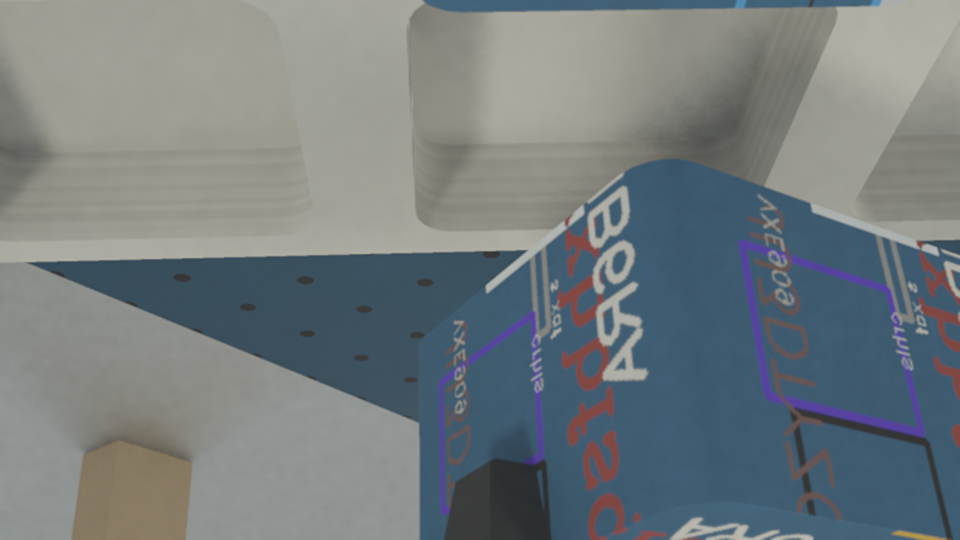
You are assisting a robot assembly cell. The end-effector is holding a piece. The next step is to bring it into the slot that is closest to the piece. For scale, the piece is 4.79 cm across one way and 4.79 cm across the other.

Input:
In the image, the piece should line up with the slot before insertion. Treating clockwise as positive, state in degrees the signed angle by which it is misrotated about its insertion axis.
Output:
+29°

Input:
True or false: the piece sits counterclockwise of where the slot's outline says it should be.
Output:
False.

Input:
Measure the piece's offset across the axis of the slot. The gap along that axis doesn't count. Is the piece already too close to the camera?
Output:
Yes

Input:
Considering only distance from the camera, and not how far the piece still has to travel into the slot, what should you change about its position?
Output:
Move it farther from the camera

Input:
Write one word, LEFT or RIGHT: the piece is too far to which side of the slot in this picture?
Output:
RIGHT

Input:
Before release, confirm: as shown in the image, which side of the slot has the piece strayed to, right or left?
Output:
Right

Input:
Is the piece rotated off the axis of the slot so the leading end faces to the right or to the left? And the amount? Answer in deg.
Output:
right, 1°

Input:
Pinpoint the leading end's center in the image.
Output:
(687, 314)

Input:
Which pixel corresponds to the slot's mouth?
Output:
(602, 128)

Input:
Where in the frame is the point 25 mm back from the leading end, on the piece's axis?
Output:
(716, 530)

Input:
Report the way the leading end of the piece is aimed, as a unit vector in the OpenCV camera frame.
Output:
[-0.03, -0.87, 0.49]

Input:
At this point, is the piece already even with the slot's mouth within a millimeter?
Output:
no

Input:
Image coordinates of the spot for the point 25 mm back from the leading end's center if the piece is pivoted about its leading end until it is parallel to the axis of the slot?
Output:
(719, 529)

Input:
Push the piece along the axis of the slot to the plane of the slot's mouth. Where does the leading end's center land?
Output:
(657, 116)
